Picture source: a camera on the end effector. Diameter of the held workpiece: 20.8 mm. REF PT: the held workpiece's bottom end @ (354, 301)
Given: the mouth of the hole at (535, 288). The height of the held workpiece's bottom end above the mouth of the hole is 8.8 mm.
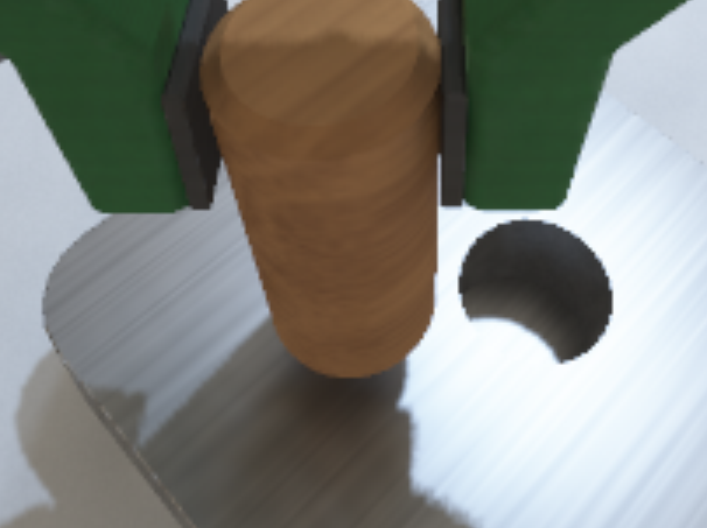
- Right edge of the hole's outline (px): (612, 307)
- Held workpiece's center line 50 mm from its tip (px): (320, 53)
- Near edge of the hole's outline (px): (523, 362)
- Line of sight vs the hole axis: 27.6°
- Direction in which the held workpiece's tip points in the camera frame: [0.01, 0.65, 0.76]
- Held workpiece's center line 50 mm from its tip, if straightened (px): (366, 52)
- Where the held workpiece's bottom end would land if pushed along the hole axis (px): (352, 329)
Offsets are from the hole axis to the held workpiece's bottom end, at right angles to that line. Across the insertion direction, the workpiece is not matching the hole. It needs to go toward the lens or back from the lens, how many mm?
Back from the lens, 12.6 mm.
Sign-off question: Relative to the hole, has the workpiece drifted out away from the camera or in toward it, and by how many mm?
In toward the camera, 12.6 mm
